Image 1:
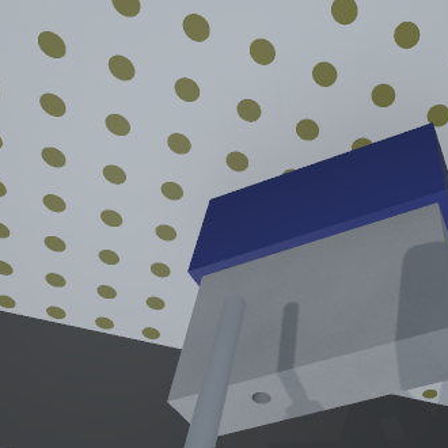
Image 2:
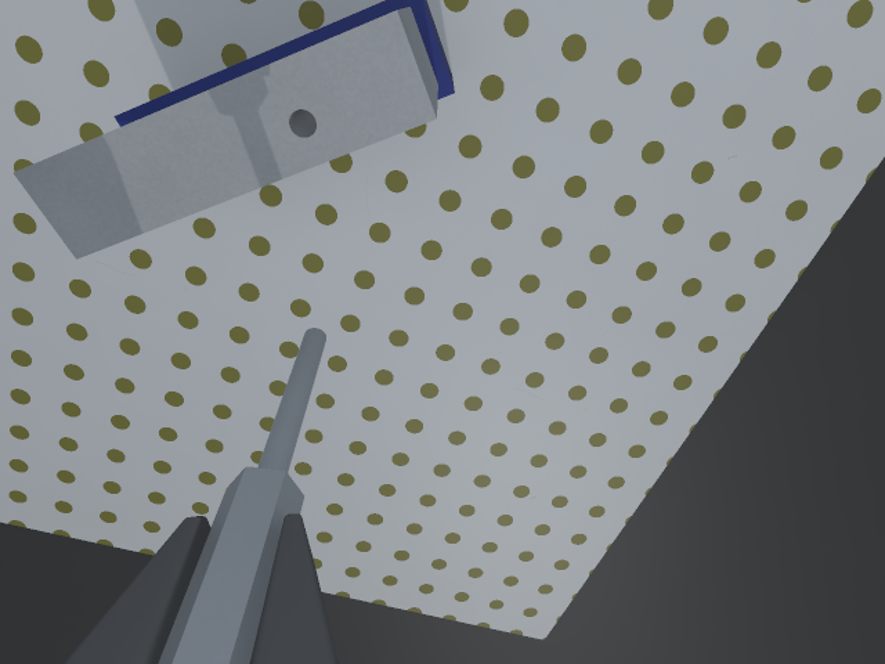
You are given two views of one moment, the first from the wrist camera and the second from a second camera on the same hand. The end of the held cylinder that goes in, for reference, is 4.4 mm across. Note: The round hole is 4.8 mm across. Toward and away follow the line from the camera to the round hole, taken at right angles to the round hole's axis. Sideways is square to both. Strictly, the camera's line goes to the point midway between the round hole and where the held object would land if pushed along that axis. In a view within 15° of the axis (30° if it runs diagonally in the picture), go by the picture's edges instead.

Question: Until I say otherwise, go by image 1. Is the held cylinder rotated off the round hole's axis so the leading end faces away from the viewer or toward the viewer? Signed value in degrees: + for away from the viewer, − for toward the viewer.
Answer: 4
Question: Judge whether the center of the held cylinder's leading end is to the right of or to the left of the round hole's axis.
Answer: Left
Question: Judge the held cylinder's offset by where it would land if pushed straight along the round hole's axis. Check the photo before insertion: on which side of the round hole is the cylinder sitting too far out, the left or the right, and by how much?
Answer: The left, 8.9 mm
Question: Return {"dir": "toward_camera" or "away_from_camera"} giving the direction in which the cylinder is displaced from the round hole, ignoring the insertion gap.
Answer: {"dir": "toward_camera"}
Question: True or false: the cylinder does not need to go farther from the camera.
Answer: False
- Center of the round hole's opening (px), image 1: (261, 398)
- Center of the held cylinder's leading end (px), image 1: (235, 302)
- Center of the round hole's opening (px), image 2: (302, 123)
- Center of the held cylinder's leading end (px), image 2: (315, 336)
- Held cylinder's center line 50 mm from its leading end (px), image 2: (246, 552)
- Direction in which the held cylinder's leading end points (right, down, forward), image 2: [-0.02, -0.55, 0.84]
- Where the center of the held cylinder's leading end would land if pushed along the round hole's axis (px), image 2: (321, 320)
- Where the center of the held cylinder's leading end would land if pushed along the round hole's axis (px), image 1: (239, 279)
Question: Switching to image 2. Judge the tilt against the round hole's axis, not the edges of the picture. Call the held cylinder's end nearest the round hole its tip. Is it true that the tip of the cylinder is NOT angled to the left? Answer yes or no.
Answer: no
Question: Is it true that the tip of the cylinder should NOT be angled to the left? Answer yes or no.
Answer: yes
